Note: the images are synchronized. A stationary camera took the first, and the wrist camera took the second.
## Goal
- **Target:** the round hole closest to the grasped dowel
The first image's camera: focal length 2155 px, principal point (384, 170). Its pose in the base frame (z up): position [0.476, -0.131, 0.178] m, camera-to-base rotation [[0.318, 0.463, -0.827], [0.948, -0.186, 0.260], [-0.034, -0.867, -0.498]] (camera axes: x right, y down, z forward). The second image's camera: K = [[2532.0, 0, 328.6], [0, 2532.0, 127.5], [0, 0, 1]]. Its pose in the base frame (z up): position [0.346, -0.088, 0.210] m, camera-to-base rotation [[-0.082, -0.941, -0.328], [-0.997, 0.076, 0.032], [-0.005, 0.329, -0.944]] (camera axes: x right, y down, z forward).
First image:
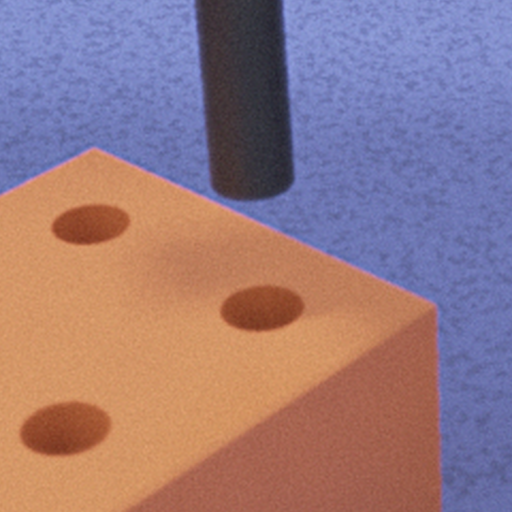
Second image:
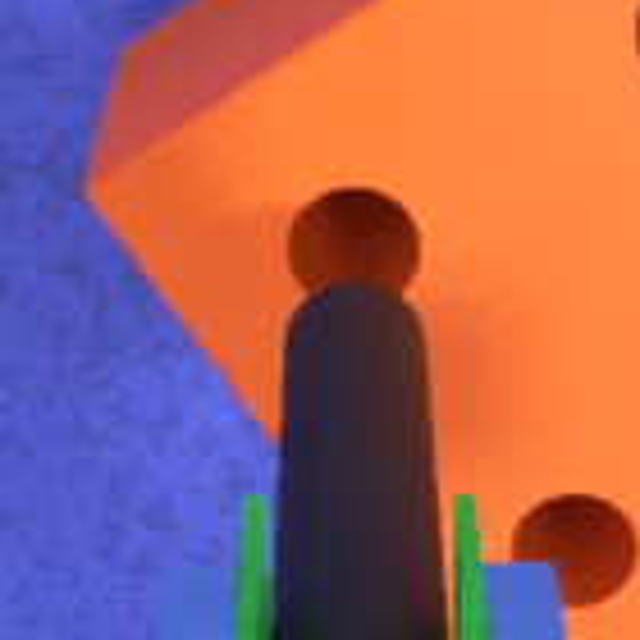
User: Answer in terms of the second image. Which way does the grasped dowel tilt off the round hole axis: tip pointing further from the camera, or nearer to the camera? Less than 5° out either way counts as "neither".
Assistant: neither

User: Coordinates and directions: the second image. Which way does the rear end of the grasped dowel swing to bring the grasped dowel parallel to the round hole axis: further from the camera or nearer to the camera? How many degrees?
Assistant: 0°
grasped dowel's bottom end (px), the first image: (252, 180)
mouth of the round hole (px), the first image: (262, 308)
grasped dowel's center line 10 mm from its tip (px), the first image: (246, 98)
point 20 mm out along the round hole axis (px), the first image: (250, 152)
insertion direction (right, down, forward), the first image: [0.03, 0.87, 0.50]
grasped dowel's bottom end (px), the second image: (355, 345)
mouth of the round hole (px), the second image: (354, 249)
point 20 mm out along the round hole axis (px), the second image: (355, 369)
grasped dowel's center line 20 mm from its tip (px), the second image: (357, 492)
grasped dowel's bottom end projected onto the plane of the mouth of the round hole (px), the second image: (353, 249)
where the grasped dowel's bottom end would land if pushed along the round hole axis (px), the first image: (262, 308)

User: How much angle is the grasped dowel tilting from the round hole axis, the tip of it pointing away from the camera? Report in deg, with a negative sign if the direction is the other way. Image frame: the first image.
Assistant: 0
